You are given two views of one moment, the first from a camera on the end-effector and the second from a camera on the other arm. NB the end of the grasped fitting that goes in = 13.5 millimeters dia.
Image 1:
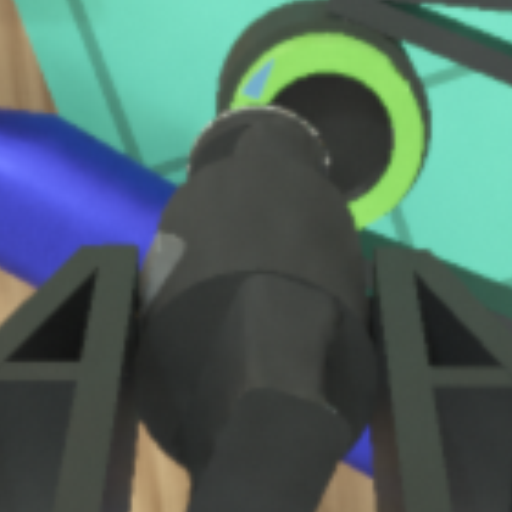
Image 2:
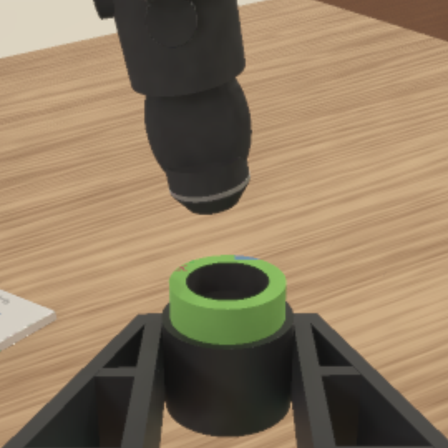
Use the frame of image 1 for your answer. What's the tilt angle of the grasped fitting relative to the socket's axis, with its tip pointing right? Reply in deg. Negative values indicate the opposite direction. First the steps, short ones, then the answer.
Tip at (258, 159)
50 mm back along its center line: (255, 398)
If it were straight, that would be at (265, 291)
The difference has a component of 10.3 px left
At about 13.31 px/mm, that's 10.3 / 13.31 = 0.8 mm
Its rear end leans asin(0.8 / 50) = 1° that way, so its tip points right
Answer: 1
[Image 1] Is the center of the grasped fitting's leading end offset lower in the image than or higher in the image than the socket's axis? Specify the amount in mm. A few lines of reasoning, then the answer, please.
Tip at (258, 159), socket at (326, 140)
Gap along the axis ≈ 11.2 mm
Pushed straight in, it lands at (257, 137)
Its miss has a component of 3.3 px toward the top of the picture
Scale that way ≈ 9.77 px/mm
Offset = 3.3 / 9.77 = 0.3 mm
Answer: 0.3 mm higher
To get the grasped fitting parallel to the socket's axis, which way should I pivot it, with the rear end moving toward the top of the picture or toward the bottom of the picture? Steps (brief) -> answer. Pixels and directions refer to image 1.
Tip at (258, 159)
50 mm back along its center line: (255, 398)
If it were straight, that would be at (265, 291)
The difference has a component of 110.0 px toward the bottom of the picture
At about 12.78 px/mm, that's 110.0 / 12.78 = 8.6 mm
Its rear end leans asin(8.6 / 50) = 10° that way, so its tip points toward the top of the picture
Answer: Up
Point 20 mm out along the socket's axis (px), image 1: (334, 180)
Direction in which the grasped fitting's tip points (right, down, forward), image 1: [-0.03, -0.46, 0.89]
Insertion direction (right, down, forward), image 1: [-0.04, -0.30, 0.95]
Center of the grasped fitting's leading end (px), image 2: (213, 202)
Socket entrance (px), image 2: (227, 280)
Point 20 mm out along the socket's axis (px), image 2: (227, 165)
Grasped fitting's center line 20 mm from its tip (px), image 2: (190, 85)
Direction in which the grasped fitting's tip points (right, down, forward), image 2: [0.17, 0.80, 0.58]
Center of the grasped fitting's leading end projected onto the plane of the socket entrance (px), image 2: (214, 263)
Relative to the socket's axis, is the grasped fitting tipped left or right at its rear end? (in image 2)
Left
